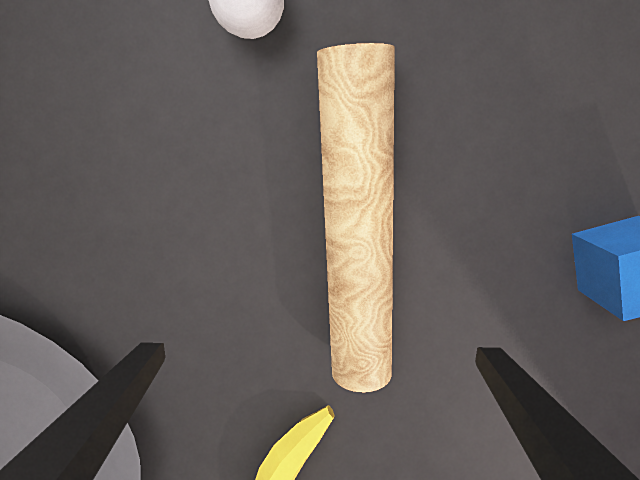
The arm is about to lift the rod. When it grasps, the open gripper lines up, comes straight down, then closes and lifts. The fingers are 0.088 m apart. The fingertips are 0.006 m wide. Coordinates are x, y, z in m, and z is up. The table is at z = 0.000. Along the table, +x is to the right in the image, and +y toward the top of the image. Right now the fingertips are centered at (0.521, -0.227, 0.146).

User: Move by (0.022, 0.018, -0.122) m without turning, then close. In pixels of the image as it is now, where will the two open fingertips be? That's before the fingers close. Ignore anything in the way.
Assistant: (283, 197) and (438, 199)

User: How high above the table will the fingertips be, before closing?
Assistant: 0.023 m

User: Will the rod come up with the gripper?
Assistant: Yes.
